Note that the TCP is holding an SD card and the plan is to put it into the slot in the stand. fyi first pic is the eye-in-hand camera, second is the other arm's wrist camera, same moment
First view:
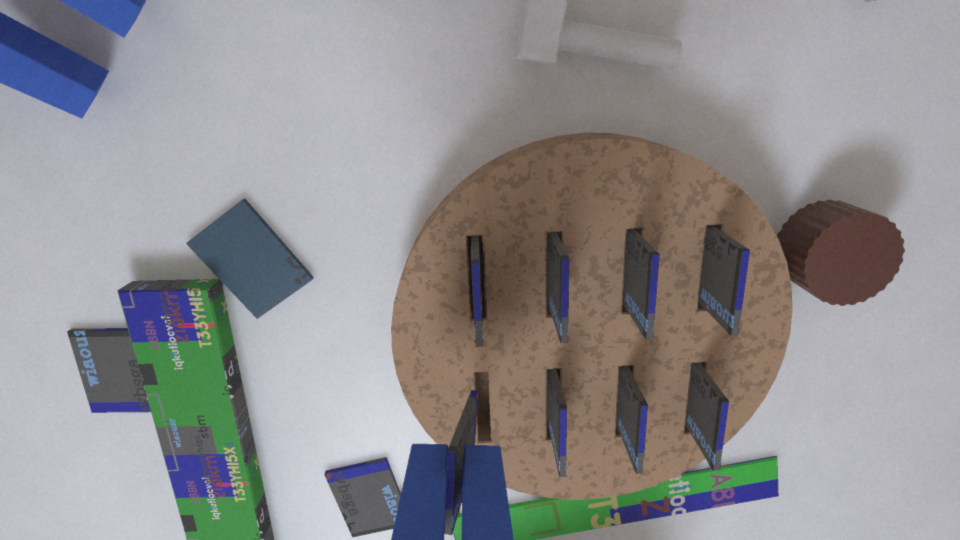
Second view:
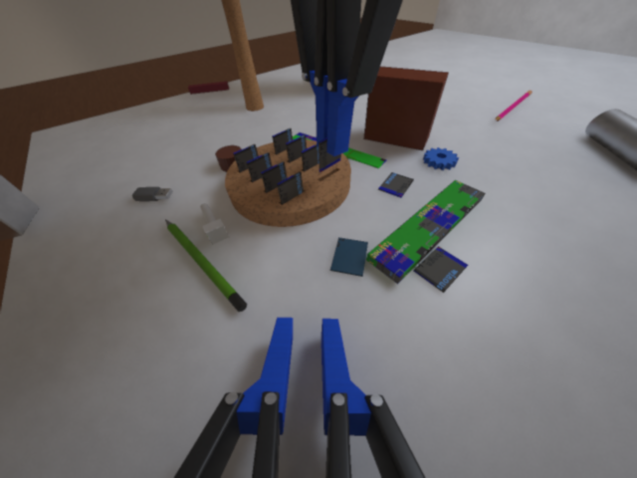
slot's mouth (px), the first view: [483, 408]
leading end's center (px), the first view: [472, 425]
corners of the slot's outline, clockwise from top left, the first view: [474, 372], [488, 372], [491, 441], [478, 442]
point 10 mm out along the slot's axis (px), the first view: [483, 427]
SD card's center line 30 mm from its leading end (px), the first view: [451, 489]
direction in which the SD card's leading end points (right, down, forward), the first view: [0.17, -0.25, 0.96]
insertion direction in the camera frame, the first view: [-0.01, -0.35, 0.94]
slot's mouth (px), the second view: [328, 174]
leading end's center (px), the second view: [330, 166]
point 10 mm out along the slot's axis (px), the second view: [328, 165]
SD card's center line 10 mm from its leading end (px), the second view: [330, 157]
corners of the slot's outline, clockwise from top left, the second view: [317, 179], [336, 167], [340, 169], [320, 181]
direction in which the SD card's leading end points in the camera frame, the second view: [0.01, 0.49, 0.87]
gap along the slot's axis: 0.0109 m
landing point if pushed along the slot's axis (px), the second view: [330, 176]
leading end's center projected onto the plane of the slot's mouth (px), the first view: [472, 404]
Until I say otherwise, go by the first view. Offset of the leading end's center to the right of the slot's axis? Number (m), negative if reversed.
-0.0033
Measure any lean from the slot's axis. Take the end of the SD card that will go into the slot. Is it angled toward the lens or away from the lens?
Away from the lens
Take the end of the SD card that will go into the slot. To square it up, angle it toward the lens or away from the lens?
Toward the lens
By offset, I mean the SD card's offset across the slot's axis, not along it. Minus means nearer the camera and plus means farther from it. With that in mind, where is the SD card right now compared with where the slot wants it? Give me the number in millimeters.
-1.3 mm
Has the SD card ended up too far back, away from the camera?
No
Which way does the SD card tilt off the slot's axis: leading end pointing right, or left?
right
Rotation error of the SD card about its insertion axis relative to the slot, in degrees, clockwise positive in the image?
+5
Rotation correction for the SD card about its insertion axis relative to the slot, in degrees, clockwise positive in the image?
-5
